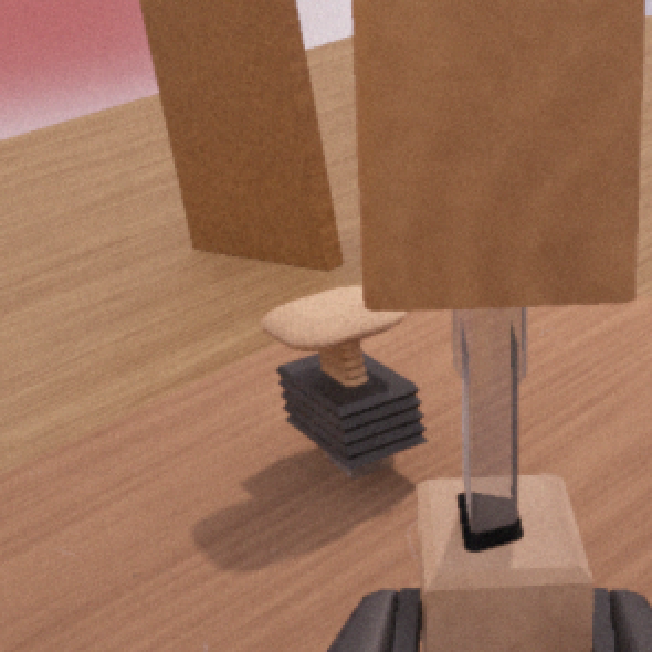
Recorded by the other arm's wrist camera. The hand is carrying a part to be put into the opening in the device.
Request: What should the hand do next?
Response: It's lined up and straight, so slide it straight in.
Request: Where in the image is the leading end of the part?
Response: (490, 506)
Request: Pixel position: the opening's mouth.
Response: (490, 519)
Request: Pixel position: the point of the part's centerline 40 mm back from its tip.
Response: (488, 114)
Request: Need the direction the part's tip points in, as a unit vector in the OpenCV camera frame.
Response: [0.00, 0.93, 0.36]
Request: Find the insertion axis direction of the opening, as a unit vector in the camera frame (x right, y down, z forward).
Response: [0.00, 0.93, 0.36]
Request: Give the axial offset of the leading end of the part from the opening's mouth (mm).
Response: 1.7 mm
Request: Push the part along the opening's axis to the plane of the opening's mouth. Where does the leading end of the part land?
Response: (490, 520)
